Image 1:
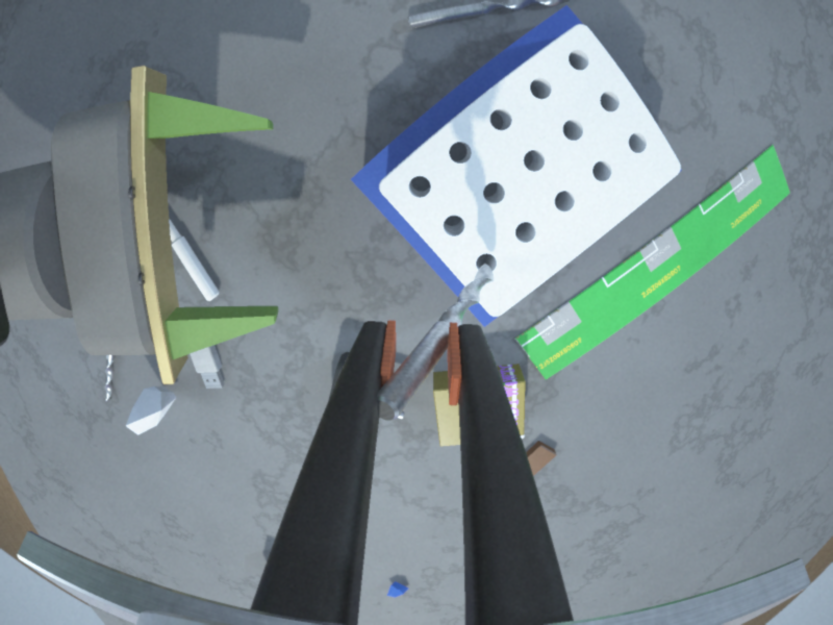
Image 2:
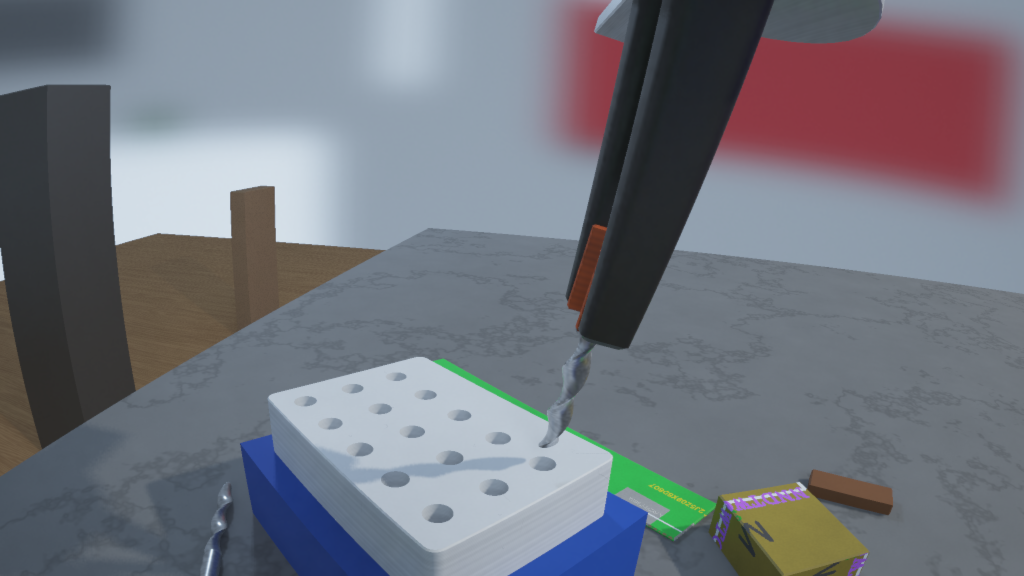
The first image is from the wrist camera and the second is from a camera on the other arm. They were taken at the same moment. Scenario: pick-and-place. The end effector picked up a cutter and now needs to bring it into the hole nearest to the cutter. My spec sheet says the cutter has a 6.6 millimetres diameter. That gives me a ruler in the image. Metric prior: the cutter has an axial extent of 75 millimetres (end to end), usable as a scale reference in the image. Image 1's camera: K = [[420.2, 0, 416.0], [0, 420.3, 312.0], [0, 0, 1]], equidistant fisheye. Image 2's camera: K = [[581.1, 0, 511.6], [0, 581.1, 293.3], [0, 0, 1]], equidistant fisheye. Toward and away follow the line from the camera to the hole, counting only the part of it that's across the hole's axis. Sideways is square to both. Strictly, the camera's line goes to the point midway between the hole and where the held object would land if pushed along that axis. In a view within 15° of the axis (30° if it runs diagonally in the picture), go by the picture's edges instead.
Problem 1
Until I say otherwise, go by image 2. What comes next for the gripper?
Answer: Tilt the cutter's tail end 9° left and 22° farther from the camera, pivoting on its leading end. Move the cutter 0.0011 m left. Then guide it straight in.

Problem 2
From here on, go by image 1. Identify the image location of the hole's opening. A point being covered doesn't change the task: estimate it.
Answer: (486, 263)

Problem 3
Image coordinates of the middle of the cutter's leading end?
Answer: (488, 272)

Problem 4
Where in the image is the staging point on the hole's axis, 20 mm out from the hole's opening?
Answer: (493, 281)

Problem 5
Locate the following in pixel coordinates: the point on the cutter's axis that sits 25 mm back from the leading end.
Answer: (464, 304)

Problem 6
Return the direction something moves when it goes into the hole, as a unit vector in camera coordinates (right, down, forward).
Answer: [0.04, -0.39, 0.92]

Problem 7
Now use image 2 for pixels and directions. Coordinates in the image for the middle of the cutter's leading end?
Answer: (548, 442)

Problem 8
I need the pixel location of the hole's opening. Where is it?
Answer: (542, 463)

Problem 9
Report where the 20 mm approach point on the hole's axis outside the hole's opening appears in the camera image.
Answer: (548, 399)

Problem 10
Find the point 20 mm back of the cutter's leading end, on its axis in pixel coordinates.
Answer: (566, 395)

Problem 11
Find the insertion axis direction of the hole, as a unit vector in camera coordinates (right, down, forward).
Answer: [-0.06, 0.96, 0.27]

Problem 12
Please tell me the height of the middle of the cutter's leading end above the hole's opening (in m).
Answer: 0.0069

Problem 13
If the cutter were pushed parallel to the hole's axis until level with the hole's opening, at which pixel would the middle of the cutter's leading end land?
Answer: (546, 463)

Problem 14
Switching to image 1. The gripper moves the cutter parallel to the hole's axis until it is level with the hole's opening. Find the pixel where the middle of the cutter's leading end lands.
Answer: (486, 266)
